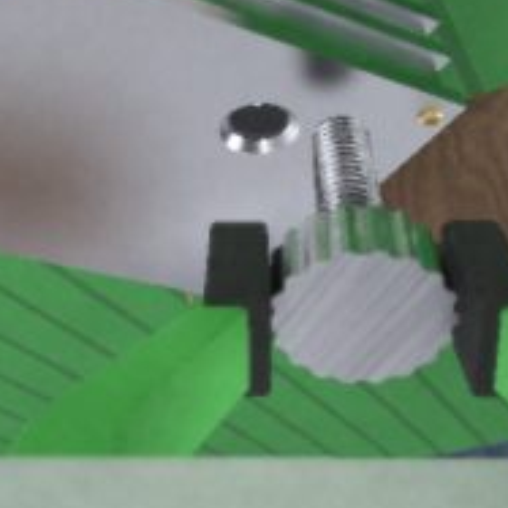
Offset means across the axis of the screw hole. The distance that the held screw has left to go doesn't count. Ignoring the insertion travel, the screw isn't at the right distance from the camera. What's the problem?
It's too close to the camera.

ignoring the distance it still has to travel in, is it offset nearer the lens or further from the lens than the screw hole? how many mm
nearer the lens, 4.4 mm

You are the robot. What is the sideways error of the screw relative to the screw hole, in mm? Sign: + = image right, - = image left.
+16.4 mm

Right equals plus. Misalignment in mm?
16.4 mm

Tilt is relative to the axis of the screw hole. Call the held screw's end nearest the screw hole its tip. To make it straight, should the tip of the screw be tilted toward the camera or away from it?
The tip should be tilted 17° toward the camera.

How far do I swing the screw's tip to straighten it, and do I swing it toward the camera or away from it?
17°, toward the camera

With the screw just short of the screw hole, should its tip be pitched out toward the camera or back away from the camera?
Out toward the camera

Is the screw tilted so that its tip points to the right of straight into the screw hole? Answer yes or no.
yes

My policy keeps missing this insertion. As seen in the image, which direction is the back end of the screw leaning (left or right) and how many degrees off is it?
Left, 3 degrees

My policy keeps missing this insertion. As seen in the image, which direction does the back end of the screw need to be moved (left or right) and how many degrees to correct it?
Right, 3 degrees
